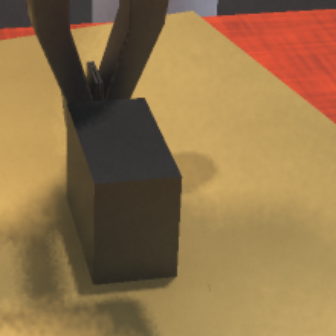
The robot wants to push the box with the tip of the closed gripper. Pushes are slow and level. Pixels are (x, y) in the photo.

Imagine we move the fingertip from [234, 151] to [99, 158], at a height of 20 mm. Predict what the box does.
It slides, and turns counterclockwise by about 45° (seen from above).

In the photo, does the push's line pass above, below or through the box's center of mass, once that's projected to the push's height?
Above it

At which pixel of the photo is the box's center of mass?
[120, 187]
